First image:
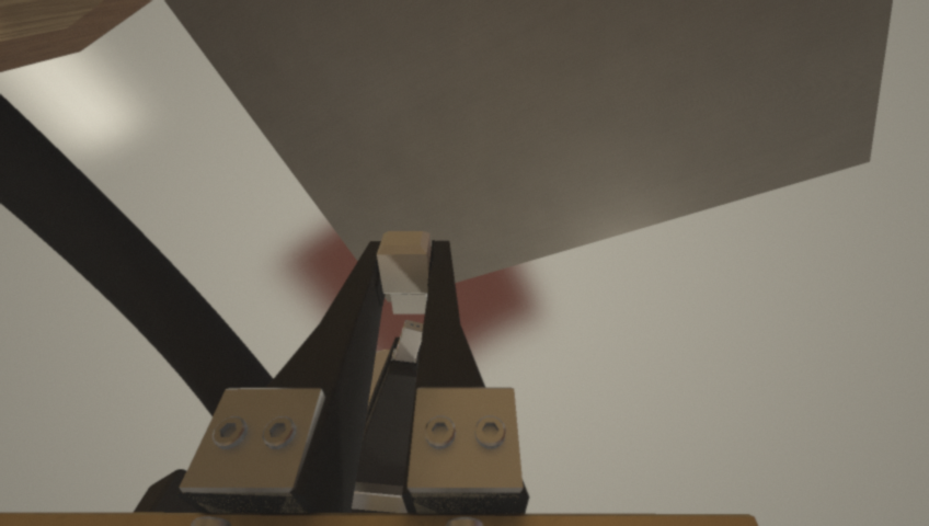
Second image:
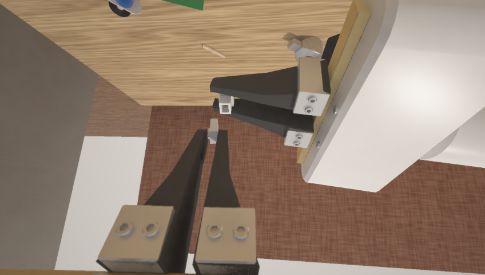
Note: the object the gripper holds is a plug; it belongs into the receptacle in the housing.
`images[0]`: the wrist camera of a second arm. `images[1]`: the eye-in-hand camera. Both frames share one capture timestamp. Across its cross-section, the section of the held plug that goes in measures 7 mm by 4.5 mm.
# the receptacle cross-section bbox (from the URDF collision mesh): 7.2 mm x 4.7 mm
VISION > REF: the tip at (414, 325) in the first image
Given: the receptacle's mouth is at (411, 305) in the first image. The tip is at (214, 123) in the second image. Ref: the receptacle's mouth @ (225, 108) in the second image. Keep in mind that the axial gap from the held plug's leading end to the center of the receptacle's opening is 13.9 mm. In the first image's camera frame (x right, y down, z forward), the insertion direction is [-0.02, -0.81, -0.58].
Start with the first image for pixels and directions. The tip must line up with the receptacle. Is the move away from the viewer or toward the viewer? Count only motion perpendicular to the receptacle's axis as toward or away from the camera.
Toward
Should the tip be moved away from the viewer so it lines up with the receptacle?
No
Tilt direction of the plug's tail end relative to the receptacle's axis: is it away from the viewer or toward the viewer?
Toward
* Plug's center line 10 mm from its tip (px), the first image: (407, 347)
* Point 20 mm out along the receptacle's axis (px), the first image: (417, 350)
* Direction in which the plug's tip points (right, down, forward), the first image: [0.30, -0.84, -0.46]
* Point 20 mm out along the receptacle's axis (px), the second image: (222, 131)
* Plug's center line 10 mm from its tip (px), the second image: (214, 131)
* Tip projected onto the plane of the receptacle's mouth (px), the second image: (216, 107)
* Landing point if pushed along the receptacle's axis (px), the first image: (411, 293)
